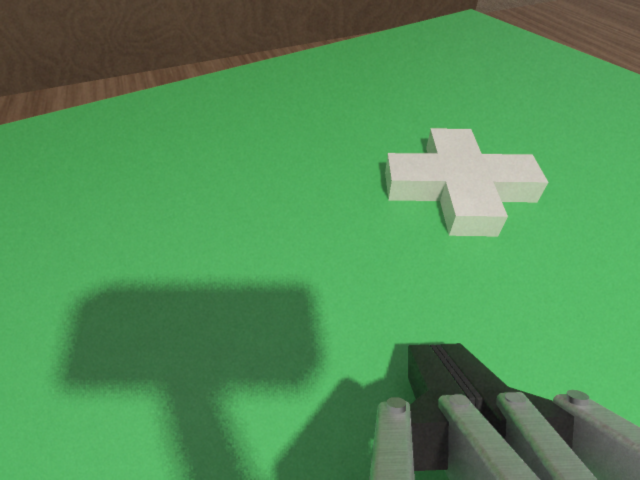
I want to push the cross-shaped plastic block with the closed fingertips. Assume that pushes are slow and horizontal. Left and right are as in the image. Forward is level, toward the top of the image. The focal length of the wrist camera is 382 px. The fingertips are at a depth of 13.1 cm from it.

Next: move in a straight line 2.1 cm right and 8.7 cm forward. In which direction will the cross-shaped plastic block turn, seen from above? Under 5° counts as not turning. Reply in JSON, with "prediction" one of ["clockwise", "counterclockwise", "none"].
{"prediction": "none"}
